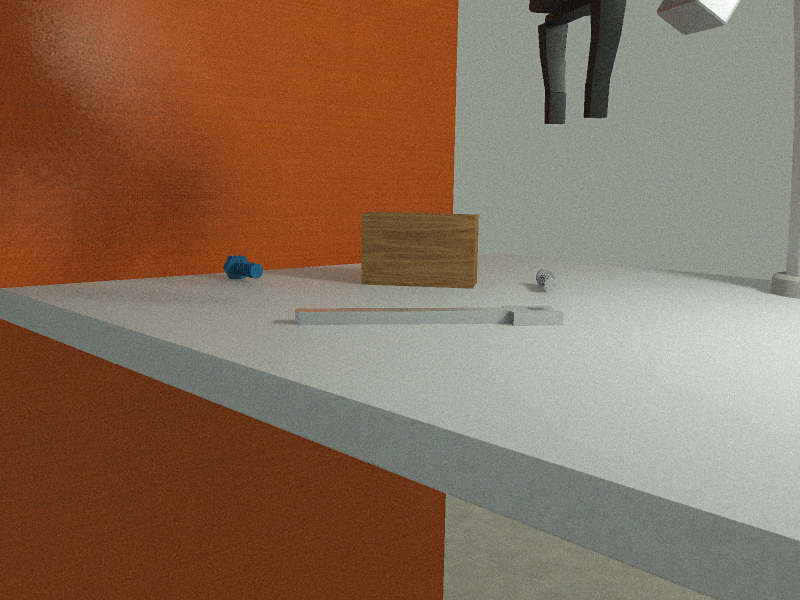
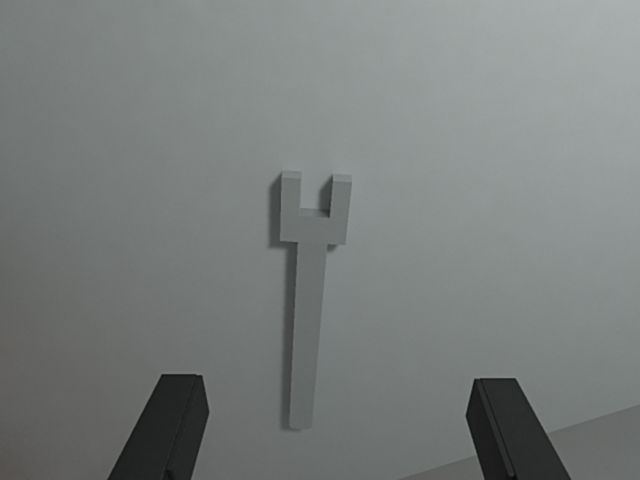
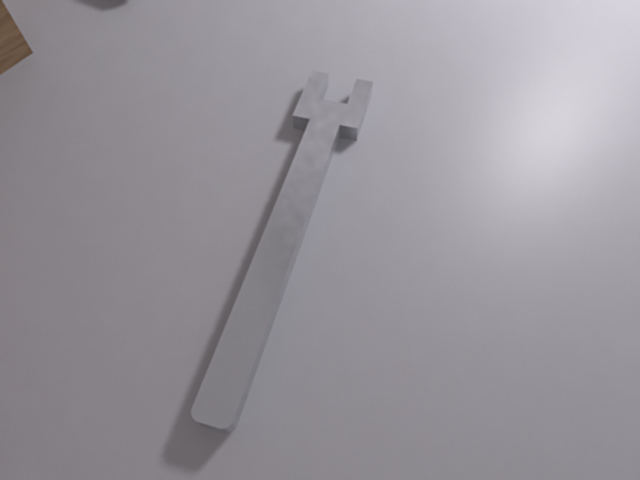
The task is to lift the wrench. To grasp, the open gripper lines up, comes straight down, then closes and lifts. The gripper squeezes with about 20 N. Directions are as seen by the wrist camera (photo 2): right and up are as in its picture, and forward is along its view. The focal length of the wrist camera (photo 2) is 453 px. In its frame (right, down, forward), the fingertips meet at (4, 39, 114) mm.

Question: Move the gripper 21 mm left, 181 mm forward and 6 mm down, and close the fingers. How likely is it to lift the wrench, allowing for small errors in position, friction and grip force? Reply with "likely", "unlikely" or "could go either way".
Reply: likely
